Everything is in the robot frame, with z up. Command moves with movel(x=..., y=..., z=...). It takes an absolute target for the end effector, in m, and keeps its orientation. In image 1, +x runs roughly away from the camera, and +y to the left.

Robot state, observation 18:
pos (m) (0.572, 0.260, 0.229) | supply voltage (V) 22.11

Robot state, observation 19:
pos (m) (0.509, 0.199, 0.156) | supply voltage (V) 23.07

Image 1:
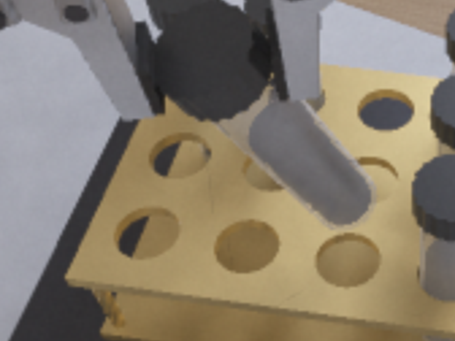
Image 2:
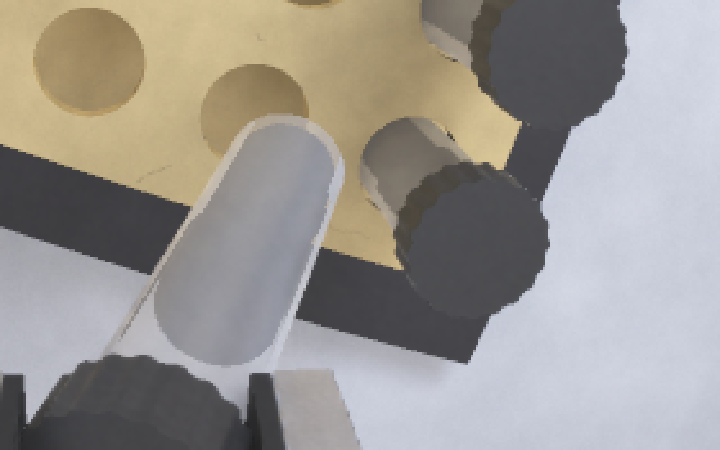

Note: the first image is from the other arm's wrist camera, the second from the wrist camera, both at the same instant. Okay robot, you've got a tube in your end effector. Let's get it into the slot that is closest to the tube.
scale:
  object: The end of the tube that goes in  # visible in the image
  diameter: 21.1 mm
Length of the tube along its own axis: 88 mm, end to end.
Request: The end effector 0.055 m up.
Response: movel(x=0.509, y=0.199, z=0.211)

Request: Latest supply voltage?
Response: 23.07 V

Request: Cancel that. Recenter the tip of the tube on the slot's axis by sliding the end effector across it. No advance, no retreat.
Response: movel(x=0.509, y=0.201, z=0.156)
